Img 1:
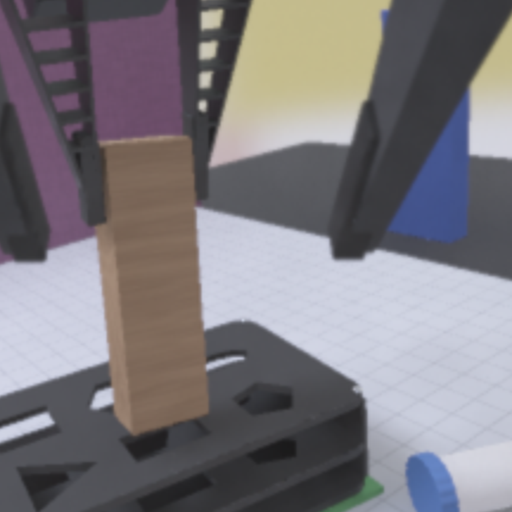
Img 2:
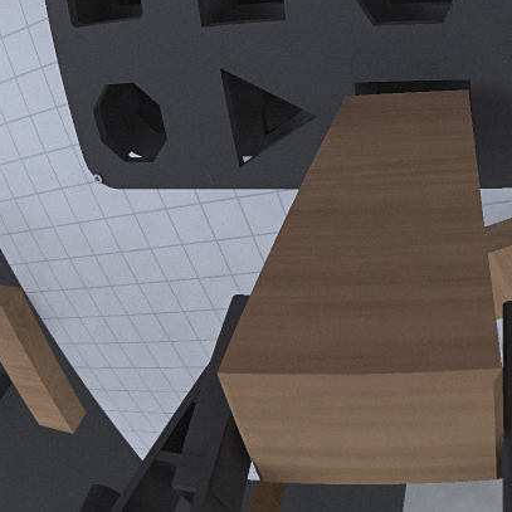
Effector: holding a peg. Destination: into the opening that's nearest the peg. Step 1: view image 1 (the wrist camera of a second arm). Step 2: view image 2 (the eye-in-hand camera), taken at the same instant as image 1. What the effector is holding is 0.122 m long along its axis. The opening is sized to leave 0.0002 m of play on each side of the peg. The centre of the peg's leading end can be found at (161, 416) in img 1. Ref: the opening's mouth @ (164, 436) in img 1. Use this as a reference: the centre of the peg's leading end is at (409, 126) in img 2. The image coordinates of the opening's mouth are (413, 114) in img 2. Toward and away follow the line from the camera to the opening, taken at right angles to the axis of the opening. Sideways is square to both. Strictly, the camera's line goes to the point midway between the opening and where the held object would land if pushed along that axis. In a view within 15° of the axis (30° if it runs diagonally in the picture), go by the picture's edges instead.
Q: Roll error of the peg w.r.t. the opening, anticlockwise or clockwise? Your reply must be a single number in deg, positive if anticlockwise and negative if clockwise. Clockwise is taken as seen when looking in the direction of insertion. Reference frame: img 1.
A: 0.0
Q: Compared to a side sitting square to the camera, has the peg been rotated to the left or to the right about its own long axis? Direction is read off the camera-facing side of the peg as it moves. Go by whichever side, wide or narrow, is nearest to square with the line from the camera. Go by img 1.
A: right
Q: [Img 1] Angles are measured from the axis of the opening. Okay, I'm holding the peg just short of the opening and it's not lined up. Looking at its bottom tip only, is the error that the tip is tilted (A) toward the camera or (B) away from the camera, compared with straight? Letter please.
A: A
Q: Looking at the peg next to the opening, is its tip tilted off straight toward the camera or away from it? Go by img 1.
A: Its tip is tilted off toward the camera.
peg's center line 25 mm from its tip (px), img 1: (157, 364)
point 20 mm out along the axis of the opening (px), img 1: (159, 397)
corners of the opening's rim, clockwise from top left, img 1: (118, 438), (189, 411), (212, 433), (137, 463)
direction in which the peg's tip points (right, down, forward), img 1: [0.07, 0.96, 0.26]
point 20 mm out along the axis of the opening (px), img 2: (404, 140)
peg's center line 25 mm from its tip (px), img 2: (404, 158)
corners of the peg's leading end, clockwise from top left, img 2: (351, 98), (464, 92), (466, 154), (357, 159)
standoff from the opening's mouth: 10.2 mm
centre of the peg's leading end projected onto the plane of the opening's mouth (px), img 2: (413, 113)
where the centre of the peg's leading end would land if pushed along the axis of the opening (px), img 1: (164, 435)
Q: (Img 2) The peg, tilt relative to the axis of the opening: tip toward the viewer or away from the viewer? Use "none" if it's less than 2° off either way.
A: away
